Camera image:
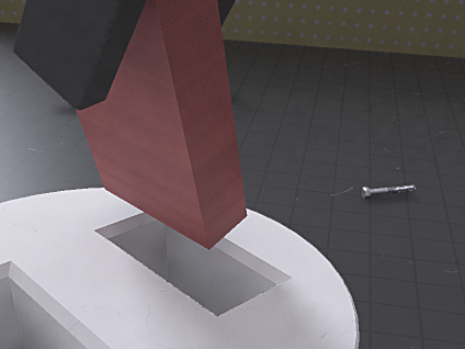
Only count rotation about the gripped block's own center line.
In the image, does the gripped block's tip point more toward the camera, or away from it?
away
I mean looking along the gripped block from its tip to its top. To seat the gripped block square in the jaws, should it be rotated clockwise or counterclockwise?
clockwise
